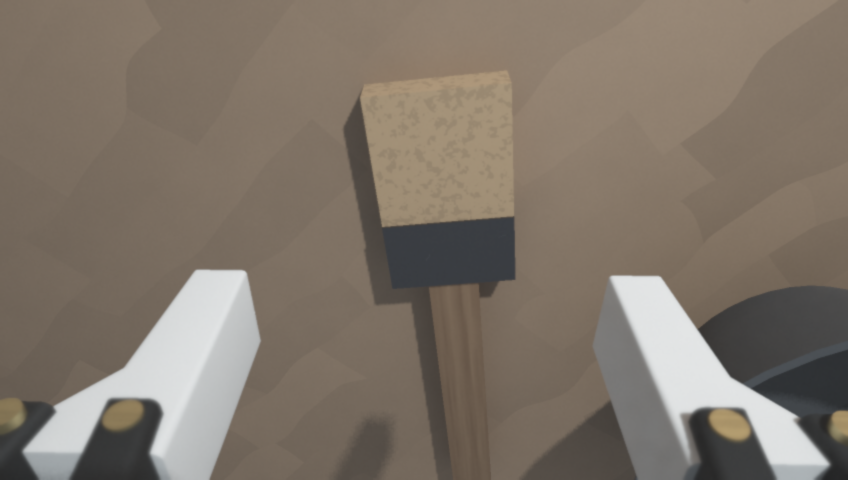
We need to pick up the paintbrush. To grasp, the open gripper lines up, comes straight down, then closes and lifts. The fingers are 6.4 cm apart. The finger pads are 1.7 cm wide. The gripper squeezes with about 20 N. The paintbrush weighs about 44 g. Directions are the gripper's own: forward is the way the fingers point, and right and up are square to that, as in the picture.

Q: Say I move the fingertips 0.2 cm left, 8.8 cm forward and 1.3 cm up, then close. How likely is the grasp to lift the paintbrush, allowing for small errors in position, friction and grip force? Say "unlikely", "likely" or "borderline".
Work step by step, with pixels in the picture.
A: Open fingertips: (319, 85) and (530, 87)
Their height above the table: 0.5 cm
Way in: clear.
The fingers overlap it by 0.7 cm from their tips.
Width at the pads: 4.4 cm
Once gripped, the pads press on it about 5° from head-on.
Weight: about 44 g
Center of mass: (454, 287), 7.5 cm horizontally from the middle of where it's gripped
The pads can hold that.
Answer: likely

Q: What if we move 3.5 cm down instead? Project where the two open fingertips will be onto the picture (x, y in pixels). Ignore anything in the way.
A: (279, 431) and (571, 435)
